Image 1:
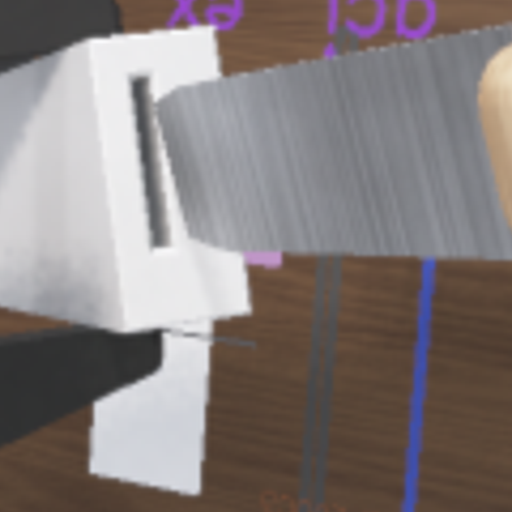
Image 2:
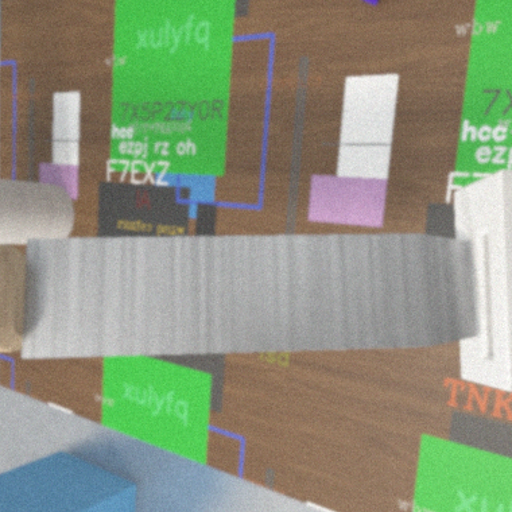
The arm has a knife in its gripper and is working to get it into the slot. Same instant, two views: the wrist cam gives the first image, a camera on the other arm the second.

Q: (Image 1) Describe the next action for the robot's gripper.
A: Swing the knife's rear end 6 degrees nearer to the camera, pivoting on its leading end. Roll it 8 degrees clockwise, as seen from its rear end. Move the knife 0.9 mm toward the top of the picture and 1.8 mm nearer to the camera. Then slide it straight in.
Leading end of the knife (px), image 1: (173, 169)
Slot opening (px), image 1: (153, 163)
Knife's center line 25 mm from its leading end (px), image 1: (276, 162)
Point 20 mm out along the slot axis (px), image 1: (213, 156)
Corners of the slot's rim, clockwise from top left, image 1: (132, 78), (151, 75), (174, 247), (154, 250)
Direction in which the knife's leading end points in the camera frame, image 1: [-0.40, 0.01, 0.92]
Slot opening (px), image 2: (485, 294)
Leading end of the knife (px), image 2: (472, 288)
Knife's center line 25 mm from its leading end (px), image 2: (314, 292)
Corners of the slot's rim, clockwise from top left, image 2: (478, 234), (486, 232), (491, 356), (483, 355)
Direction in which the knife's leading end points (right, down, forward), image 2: [1.00, -0.02, 0.08]
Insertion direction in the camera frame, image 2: [0.98, -0.03, 0.17]
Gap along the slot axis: 1.1 mm
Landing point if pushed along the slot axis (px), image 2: (478, 288)
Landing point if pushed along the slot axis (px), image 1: (170, 170)
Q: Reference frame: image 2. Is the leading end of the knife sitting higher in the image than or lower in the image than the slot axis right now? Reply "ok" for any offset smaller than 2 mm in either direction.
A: ok
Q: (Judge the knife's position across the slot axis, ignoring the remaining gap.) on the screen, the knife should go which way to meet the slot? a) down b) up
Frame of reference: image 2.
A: a
